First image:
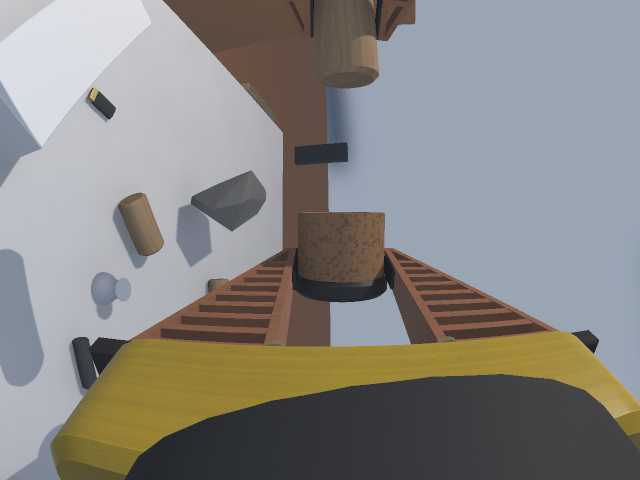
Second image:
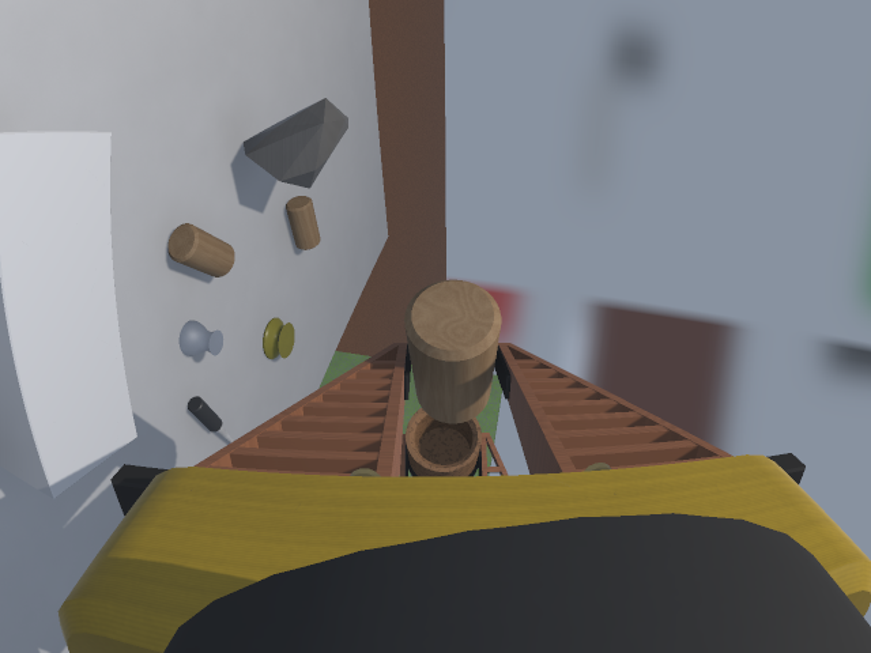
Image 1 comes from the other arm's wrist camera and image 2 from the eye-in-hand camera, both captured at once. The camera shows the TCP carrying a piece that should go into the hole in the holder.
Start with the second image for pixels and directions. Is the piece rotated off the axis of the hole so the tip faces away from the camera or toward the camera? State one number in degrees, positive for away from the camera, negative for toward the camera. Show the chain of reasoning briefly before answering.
Tip at (453,391)
30 mm back along its center line: (453,349)
If it were straight, that would be at (456,345)
The difference has a component of 3.4 px toward the camera
At about 2.94 px/mm, that's 3.4 / 2.94 = 1.2 mm
Its back end leans asin(1.2 / 30) = 2° that way, so its tip points away from the camera
Final answer: 2
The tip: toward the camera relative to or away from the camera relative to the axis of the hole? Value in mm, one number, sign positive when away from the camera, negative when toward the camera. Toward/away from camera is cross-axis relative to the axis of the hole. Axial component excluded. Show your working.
The second image: tip at (453,391), hole at (443,435)
The first image: tip at (347,80), hole at (341,212)
Let g be the gap along the axis, d the offset away from the second image's camera, and s the offset to the right in the second image
s ≈ 2.7 mm
In the second image it looks 15.4 mm out along the axis: 0.36 g + 0.93 d - 0.02 s = 15.4
In the first image it looks 52.6 mm out along the axis: 1.0 g + 0.02 d = 52.6
Solving: g = 52.7 mm, d = -3.8 mm
Final answer: -3.8
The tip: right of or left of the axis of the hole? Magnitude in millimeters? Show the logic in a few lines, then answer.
Tip at (453,391), hole at (443,435)
Gap along the axis ≈ 52.7 mm
Pushed straight in, it lands at (449,443)
Its miss has a component of 6.2 px right
Scale that way ≈ 2.25 px/mm
Offset = 6.2 / 2.25 = 2.8 mm
Final answer: Right, 2.8 mm
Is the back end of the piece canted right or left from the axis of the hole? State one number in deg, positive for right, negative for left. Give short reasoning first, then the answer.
Tip at (453,391)
30 mm back along its center line: (453,349)
If it were straight, that would be at (456,345)
The difference has a component of 3.2 px left
At about 3.44 px/mm, that's 3.2 / 3.44 = 0.9 mm
Its back end leans asin(0.9 / 30) = 2° that way, so its tip points right
Final answer: -2
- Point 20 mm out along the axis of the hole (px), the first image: (341,161)
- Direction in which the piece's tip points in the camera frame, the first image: [0.03, 0.99, 0.14]
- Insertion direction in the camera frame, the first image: [0.00, 0.99, 0.11]
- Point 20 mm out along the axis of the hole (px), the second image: (444,418)
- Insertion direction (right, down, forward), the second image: [0.00, 0.55, 0.84]
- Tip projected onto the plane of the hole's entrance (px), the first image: (348,212)
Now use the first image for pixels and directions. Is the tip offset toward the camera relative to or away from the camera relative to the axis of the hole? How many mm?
Toward, 3.5 mm
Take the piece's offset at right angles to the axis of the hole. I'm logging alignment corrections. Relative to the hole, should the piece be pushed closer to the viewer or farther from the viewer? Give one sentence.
It should be pushed farther from the viewer.
